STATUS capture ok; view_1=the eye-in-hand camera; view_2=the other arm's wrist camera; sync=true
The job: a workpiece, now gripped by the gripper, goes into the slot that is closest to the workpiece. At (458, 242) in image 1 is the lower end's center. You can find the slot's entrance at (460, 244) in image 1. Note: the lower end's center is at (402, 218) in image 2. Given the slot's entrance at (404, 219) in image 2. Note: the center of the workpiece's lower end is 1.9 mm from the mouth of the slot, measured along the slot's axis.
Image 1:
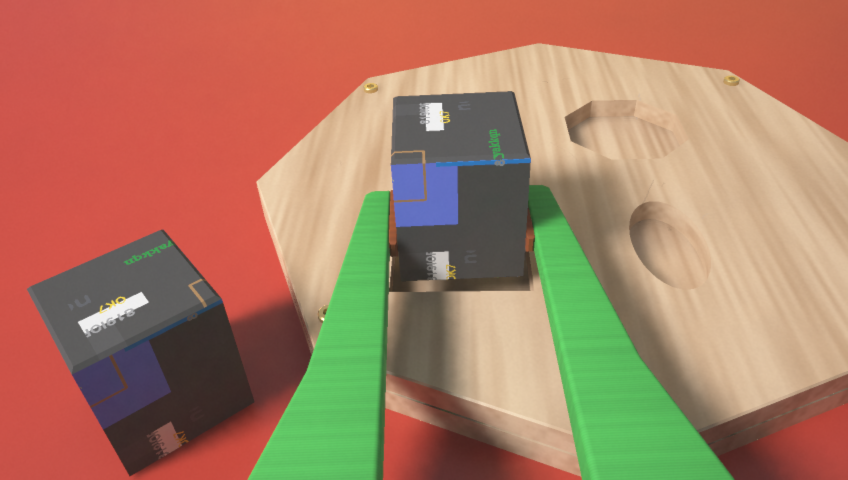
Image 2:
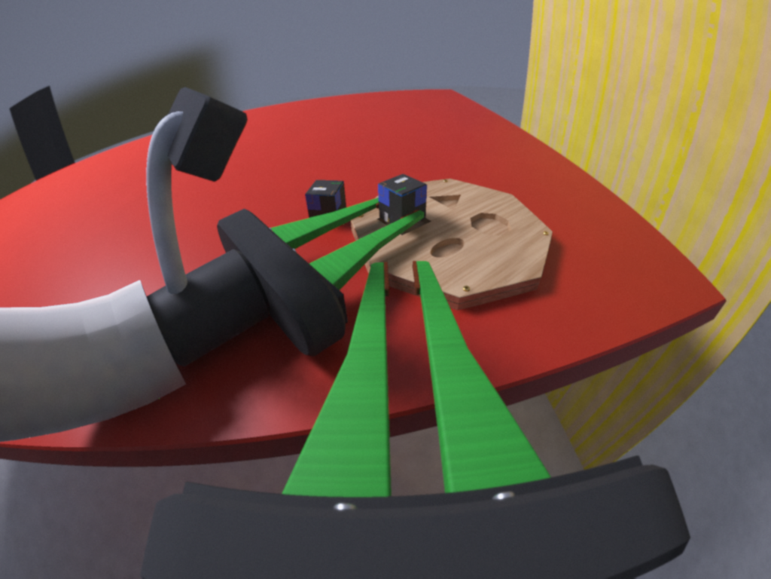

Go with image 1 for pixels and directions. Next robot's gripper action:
Turn the workpiece 3° clockwise, as seen from its back end. Then guide it straight in.
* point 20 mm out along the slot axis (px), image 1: (459, 176)
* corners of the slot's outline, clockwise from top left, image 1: (397, 205), (522, 203), (534, 290), (388, 292)
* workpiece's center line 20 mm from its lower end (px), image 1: (457, 173)
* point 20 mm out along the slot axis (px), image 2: (404, 199)
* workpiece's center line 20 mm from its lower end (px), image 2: (402, 197)
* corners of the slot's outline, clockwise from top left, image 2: (376, 218), (405, 206), (431, 221), (402, 235)
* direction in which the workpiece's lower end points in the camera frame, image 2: [0.03, 0.73, 0.68]
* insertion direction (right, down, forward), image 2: [0.02, 0.73, 0.69]
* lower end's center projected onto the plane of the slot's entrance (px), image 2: (402, 220)
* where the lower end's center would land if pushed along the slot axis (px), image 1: (458, 248)
